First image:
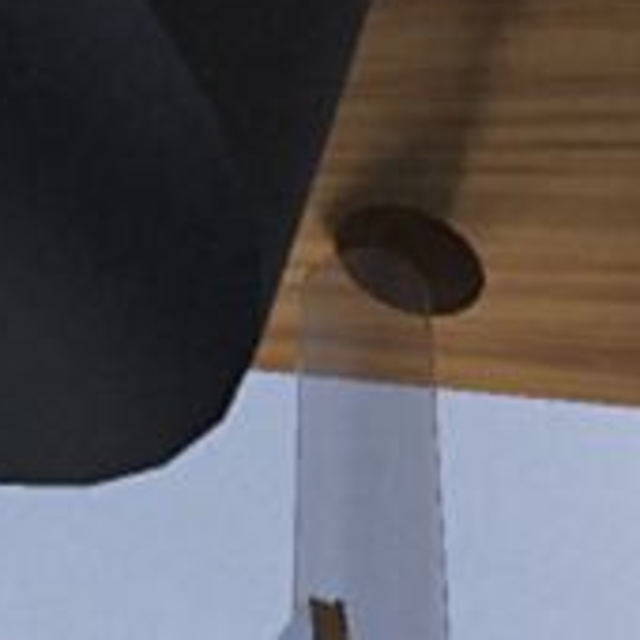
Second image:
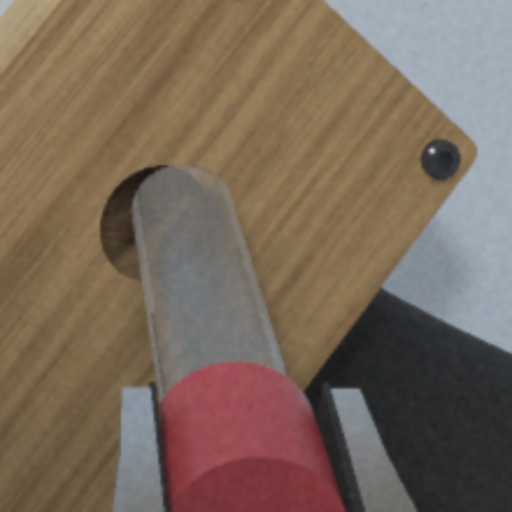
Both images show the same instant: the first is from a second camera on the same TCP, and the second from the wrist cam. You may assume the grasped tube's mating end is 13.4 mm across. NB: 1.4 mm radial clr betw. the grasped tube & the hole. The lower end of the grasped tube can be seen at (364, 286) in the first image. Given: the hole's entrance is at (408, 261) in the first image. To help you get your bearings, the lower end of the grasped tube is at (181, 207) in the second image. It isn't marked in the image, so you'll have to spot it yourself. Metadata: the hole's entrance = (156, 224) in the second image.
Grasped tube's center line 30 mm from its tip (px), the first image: (368, 541)
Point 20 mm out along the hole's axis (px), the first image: (344, 407)
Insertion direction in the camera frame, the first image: [0.43, -0.60, 0.67]
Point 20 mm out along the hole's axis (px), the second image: (219, 279)
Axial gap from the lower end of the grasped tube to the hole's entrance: 3.4 mm
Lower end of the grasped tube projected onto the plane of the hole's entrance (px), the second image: (171, 199)
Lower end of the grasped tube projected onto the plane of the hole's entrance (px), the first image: (375, 263)
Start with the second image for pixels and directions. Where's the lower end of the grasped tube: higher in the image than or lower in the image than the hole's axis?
Higher
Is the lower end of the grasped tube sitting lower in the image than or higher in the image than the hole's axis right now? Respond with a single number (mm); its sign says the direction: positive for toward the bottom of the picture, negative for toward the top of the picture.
-3.3
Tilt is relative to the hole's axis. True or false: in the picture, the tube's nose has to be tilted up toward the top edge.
False
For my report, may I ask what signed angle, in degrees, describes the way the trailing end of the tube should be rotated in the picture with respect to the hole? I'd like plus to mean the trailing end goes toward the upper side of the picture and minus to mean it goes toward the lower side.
+10°
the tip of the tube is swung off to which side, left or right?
right
